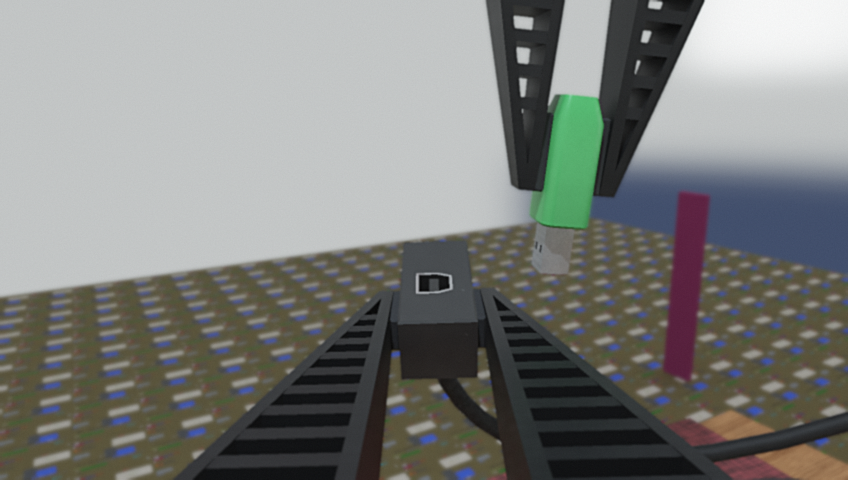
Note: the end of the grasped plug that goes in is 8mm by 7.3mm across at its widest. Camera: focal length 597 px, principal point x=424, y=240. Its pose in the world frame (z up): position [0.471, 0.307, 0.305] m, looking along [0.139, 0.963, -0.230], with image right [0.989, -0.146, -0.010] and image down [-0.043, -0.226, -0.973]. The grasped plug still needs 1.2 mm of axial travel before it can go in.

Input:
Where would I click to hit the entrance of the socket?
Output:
x=434, y=282

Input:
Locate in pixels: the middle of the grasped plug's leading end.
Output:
x=549, y=270

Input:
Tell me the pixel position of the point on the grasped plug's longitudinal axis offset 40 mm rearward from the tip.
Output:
x=574, y=103

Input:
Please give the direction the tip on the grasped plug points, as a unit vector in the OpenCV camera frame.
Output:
[-0.09, 0.97, 0.22]

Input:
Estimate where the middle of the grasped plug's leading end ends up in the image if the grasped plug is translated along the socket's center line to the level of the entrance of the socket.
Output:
x=549, y=274

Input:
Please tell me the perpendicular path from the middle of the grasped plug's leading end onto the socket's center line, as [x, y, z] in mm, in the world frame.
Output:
[-28.3, 2.3, -1.2]

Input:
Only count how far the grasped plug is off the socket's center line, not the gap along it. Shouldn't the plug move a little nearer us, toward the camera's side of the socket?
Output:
Yes

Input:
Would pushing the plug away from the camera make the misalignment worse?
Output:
Yes

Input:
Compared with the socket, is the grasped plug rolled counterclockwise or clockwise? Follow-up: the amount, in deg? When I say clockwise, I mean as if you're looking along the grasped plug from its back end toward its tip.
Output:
counterclockwise, 5°

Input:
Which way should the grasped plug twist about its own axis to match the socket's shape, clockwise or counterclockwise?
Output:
clockwise

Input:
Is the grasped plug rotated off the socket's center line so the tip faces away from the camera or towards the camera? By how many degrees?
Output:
towards, 15°

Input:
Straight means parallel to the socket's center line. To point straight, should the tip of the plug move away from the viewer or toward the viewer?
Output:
away

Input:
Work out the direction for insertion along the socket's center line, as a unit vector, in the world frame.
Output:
[0.06, 0.23, -0.97]

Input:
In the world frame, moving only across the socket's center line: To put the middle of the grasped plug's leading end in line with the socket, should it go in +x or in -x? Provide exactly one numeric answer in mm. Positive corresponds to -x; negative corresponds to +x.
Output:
+28.3

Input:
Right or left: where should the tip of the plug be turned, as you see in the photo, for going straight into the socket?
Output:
right

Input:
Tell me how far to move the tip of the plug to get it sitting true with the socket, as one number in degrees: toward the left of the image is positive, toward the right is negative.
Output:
-6°
